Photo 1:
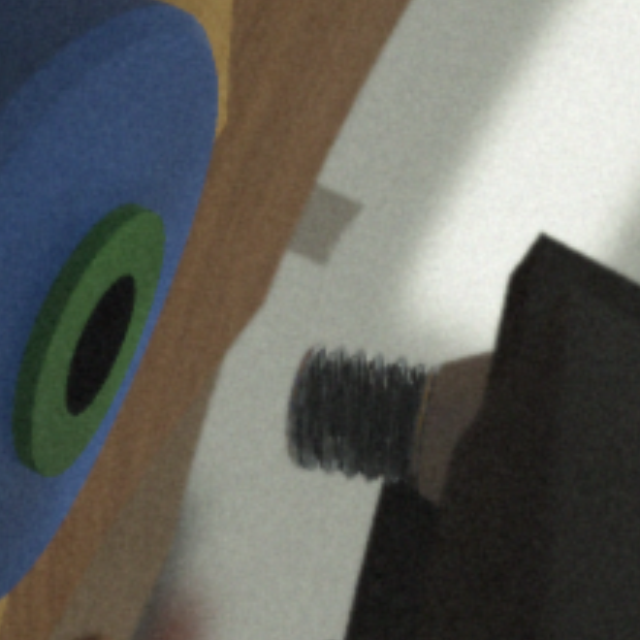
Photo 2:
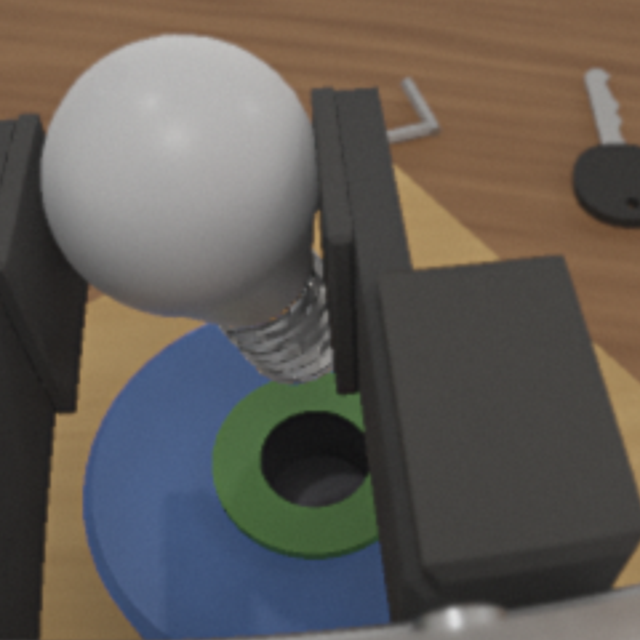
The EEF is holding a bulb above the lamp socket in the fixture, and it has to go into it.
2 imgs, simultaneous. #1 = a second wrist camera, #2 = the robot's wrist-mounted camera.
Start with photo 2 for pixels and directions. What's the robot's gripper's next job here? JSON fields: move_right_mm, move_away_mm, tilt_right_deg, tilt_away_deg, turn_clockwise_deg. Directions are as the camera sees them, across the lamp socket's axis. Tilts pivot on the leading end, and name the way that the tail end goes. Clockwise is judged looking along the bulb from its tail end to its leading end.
{"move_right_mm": -0.3, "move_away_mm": -4.3, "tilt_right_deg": 20, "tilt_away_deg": 1, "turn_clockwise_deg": 0}
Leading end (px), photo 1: (305, 404)
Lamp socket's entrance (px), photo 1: (101, 345)
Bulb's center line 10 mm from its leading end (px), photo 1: (395, 421)
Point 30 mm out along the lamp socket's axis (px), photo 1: (357, 458)
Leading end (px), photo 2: (304, 336)
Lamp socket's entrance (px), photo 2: (315, 457)
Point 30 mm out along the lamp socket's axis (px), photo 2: (300, 330)
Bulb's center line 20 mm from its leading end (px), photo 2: (229, 240)
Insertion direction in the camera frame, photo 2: [0.00, 0.73, 0.69]
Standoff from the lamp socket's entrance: 22.9 mm
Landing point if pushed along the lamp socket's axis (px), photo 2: (314, 430)
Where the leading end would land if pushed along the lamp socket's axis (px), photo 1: (120, 320)
